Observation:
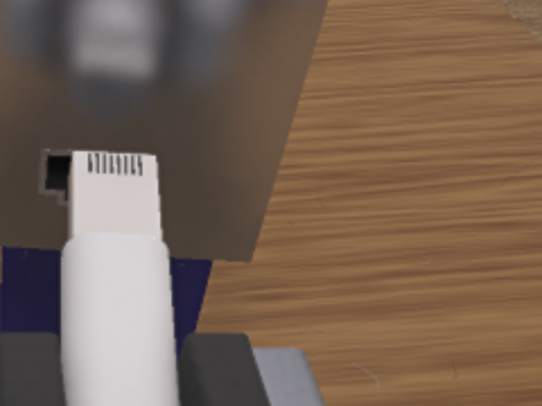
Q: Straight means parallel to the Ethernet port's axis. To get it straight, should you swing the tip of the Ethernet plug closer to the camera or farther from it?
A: farther
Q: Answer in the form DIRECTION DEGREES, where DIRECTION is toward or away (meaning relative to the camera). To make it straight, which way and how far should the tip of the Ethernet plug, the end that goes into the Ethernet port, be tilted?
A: away 14
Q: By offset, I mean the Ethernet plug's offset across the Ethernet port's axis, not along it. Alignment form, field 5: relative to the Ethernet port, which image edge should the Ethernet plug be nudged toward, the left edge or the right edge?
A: Left edge
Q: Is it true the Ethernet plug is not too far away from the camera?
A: Yes
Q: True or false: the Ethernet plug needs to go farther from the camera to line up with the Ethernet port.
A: True
